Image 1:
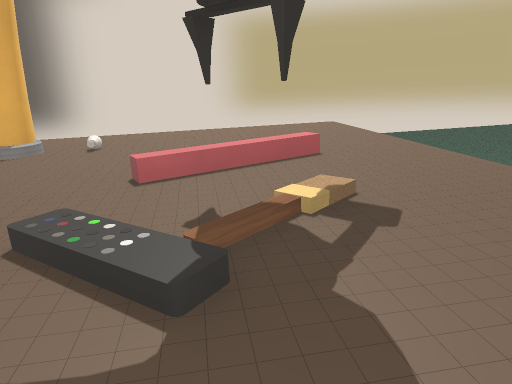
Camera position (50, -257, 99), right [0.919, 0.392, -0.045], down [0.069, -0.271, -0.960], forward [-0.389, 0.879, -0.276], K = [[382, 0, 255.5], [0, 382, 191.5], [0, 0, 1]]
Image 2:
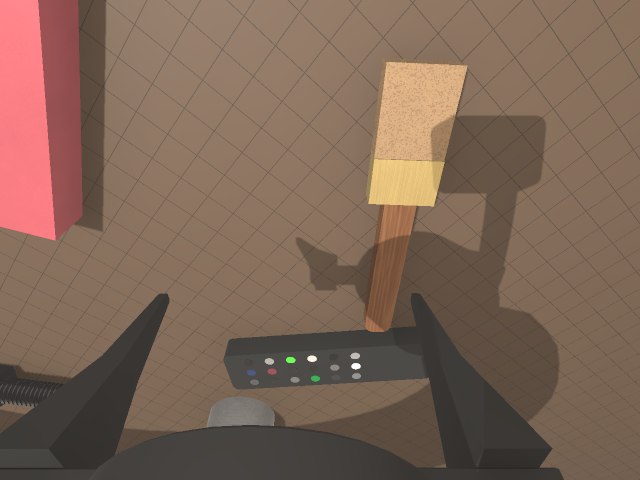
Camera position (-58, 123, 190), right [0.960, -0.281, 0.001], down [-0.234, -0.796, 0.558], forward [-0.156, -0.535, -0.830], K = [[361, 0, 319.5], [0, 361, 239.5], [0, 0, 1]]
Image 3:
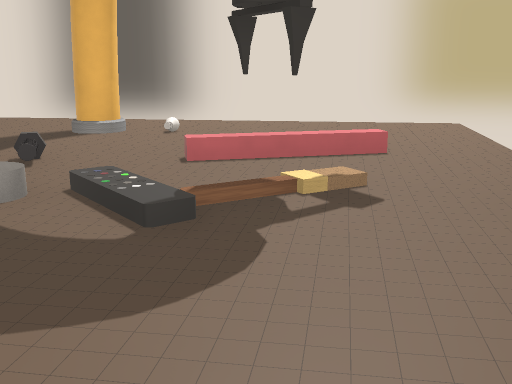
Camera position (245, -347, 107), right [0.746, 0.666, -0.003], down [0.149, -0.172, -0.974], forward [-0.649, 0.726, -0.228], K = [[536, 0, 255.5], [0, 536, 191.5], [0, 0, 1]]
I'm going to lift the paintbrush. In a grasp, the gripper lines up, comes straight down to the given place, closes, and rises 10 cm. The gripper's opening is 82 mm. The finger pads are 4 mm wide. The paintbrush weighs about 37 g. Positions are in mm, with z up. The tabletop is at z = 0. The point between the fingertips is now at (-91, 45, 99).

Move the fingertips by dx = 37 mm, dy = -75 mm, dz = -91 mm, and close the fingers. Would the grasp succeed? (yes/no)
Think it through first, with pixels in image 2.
Open fingertips: (327, 270) and (454, 270)
Their height above the table: 8 mm
Way in: clear.
The fingers overlap it by 4 mm from their tips.
Width at the pads: 17 mm
Once gripped, the pads press on it head-on.
Weight: about 37 g
Center of mass: (398, 203), 47 mm horizontally from the middle of where it's gripped
The pads can hold that.
Answer: yes
